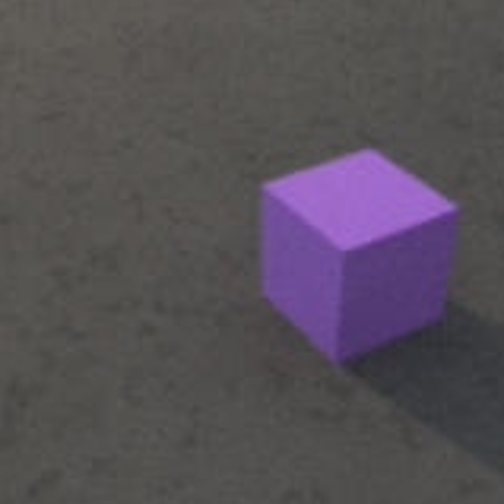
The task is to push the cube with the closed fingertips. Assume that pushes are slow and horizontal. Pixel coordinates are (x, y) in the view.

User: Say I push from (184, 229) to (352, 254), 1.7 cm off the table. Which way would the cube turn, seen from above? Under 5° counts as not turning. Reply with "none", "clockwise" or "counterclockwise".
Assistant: none
